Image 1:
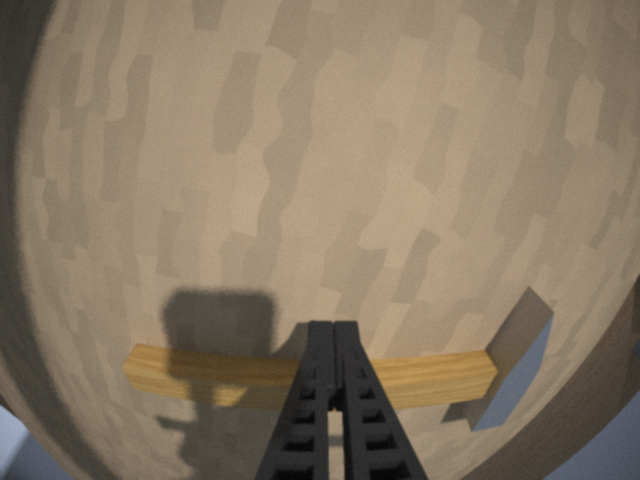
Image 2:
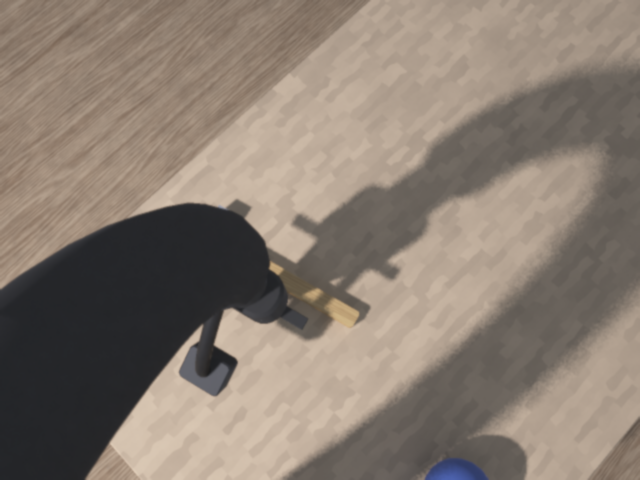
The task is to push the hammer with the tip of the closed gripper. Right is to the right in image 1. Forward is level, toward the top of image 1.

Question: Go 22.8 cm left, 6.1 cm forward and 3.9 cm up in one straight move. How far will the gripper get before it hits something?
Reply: All the way
